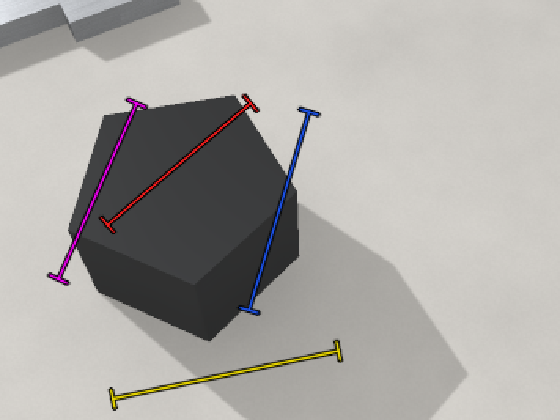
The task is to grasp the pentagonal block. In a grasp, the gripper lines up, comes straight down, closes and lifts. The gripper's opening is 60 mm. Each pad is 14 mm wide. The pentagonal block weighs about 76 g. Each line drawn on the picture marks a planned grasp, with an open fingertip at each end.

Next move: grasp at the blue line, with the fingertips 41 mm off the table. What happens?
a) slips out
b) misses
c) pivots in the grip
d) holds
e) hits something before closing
b
